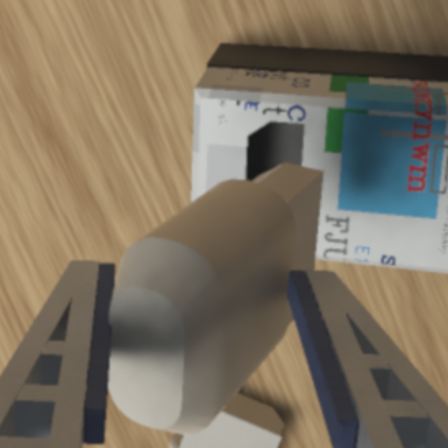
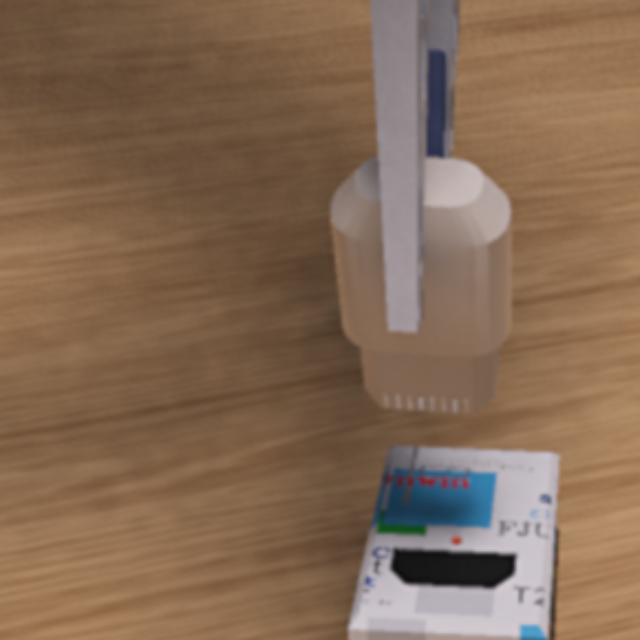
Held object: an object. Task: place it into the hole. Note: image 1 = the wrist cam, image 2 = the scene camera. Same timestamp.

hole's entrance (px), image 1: (273, 175)
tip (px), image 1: (286, 227)
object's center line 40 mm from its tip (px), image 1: (175, 330)
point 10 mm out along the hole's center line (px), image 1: (268, 193)
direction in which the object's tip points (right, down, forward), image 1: [0.52, -0.24, 0.82]
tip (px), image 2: (431, 388)
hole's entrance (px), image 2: (452, 568)
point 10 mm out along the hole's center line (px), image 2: (452, 524)
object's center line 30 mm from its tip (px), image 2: (424, 265)
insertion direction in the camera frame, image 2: [-0.04, 0.83, 0.56]
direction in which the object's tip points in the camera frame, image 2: [-0.04, 0.62, 0.78]
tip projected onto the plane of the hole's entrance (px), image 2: (433, 550)
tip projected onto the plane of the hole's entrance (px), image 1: (300, 159)
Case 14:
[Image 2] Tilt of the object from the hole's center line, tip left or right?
right
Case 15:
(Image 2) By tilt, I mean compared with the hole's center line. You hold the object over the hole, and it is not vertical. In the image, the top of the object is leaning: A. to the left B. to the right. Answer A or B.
A
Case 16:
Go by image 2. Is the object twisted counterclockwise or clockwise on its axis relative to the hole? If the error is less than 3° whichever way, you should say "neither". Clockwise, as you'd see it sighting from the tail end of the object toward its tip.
neither
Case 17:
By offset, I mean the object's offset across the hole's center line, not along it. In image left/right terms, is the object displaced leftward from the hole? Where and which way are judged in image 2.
Yes
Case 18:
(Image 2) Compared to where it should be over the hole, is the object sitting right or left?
left
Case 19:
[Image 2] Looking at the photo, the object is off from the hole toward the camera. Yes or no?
No
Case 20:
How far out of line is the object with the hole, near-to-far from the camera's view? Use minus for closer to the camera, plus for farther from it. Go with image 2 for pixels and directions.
+5.6 mm
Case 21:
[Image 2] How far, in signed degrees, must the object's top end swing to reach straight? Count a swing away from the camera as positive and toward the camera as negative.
+17.3°
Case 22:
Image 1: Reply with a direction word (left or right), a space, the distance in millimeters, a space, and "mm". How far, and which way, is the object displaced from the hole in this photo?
right 4.5 mm
